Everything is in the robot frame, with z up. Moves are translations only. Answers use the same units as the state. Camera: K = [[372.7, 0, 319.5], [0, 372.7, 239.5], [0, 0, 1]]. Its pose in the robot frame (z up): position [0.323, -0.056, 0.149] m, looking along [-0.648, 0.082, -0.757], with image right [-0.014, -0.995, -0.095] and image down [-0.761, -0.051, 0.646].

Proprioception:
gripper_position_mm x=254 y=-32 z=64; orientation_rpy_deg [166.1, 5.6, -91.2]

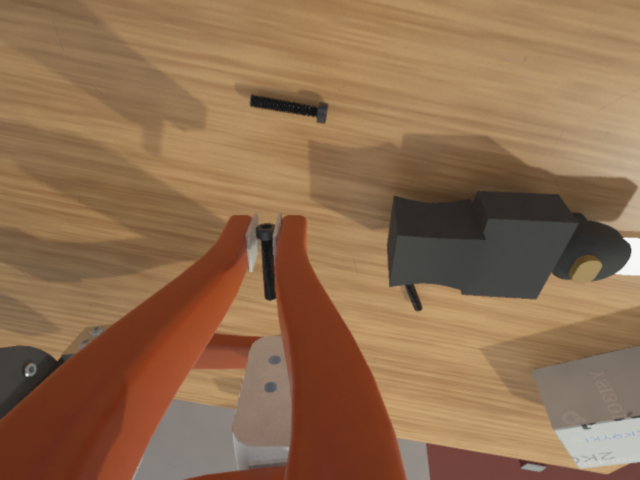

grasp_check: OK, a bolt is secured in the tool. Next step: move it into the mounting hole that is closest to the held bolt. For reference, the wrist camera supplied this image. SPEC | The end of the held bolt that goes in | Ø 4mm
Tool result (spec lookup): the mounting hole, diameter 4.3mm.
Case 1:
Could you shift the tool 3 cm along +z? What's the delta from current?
x=0 y=0 z=30
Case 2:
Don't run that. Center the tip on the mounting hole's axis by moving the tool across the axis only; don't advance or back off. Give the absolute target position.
x=254 y=-32 z=64
